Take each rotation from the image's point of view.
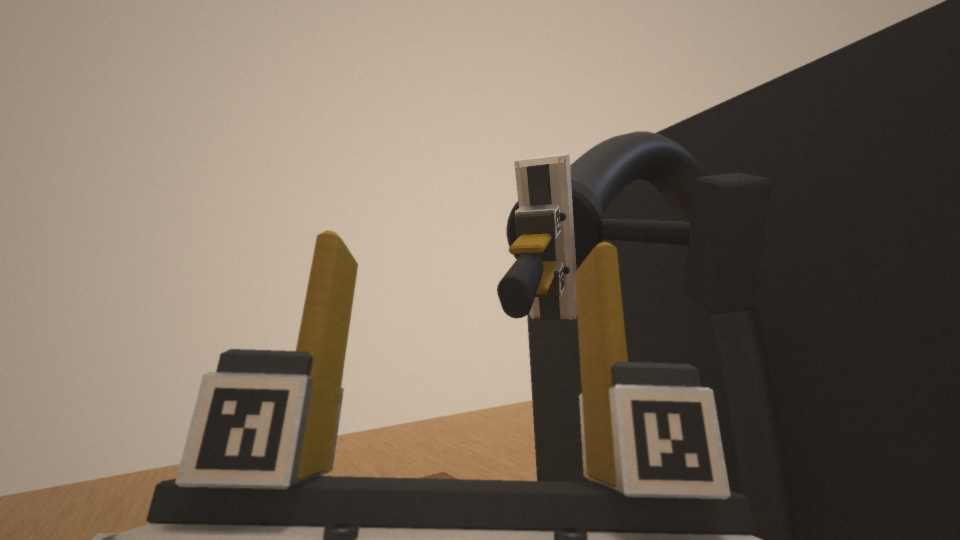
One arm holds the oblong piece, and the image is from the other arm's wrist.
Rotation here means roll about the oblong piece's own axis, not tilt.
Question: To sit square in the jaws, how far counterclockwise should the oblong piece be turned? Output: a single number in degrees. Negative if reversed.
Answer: -13
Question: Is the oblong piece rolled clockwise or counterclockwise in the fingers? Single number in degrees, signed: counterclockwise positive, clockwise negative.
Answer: +13
